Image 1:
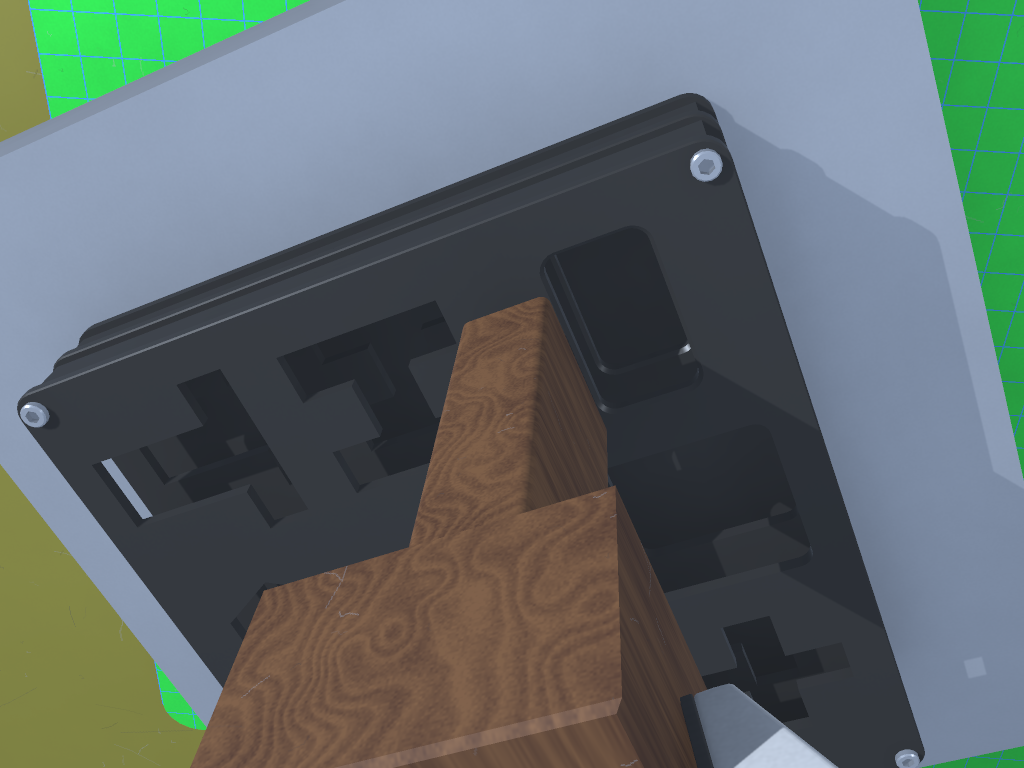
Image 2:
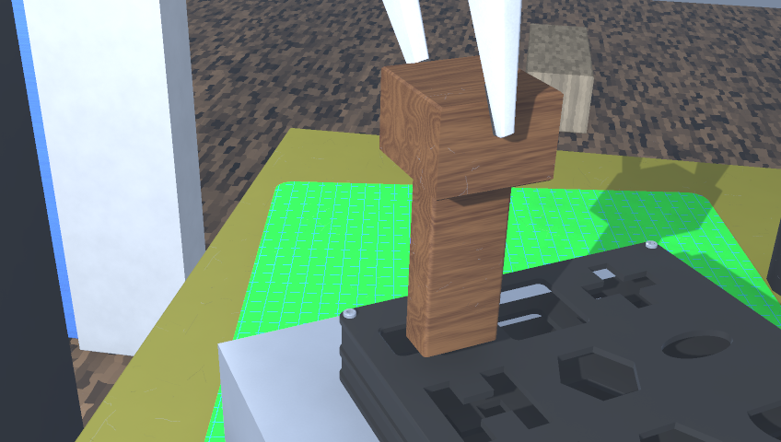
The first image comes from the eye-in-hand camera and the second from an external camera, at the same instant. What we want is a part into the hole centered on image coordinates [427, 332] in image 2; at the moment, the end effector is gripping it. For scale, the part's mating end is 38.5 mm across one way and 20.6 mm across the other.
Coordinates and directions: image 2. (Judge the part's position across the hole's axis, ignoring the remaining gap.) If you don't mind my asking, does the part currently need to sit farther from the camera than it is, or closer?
farther
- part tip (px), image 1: (536, 381)
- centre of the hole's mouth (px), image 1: (623, 324)
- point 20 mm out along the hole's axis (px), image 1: (625, 366)
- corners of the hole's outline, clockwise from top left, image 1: (538, 262), (643, 224), (703, 383), (605, 414)
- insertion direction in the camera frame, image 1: [0.07, -0.49, 0.87]
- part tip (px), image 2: (451, 336)
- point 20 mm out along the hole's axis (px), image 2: (429, 298)
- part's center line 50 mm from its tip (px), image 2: (457, 242)
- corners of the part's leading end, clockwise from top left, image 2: (404, 333), (476, 316), (497, 339), (424, 358)
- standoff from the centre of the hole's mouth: 11.1 mm
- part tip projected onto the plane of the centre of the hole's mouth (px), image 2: (449, 356)
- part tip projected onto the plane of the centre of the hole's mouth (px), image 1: (539, 358)
